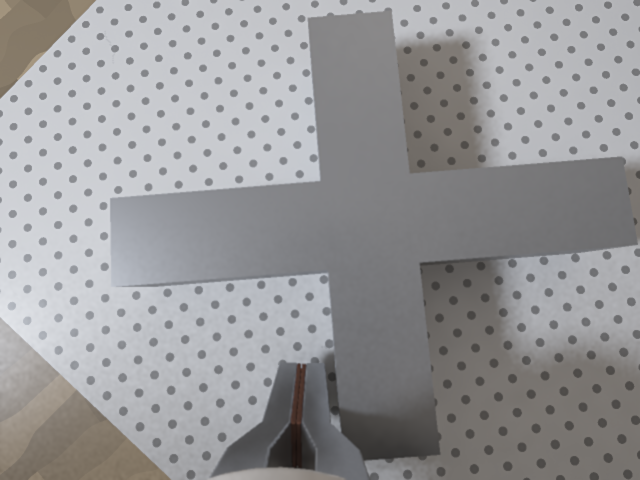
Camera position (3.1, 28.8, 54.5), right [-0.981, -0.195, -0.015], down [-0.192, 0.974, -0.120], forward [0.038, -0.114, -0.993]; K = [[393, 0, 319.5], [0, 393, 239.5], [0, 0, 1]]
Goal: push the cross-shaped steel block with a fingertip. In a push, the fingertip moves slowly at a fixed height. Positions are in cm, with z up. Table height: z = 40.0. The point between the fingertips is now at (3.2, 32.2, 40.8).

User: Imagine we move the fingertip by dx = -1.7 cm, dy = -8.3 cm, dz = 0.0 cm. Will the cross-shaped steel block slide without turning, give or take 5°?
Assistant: Yes

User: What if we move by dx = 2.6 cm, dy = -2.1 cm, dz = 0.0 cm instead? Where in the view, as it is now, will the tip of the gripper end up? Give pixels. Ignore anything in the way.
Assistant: (241, 308)
